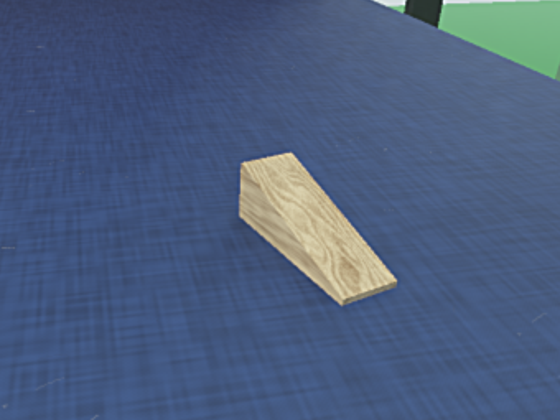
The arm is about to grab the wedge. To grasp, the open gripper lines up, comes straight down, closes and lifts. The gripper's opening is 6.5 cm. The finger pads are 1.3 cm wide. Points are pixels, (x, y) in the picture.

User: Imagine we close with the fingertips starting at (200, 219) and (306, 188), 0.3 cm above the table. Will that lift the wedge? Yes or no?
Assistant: Yes
